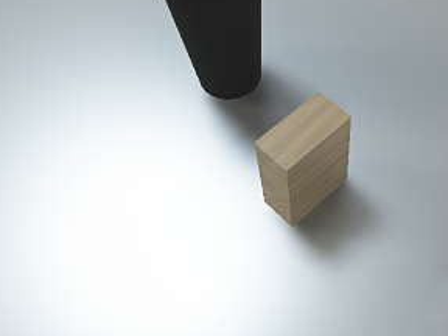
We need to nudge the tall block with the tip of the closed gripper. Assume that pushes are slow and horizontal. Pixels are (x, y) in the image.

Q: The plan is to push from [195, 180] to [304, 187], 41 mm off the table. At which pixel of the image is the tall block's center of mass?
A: [304, 161]

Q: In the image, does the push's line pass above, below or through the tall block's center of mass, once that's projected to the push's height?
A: Below it

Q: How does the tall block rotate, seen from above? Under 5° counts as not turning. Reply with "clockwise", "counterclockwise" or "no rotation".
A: counterclockwise
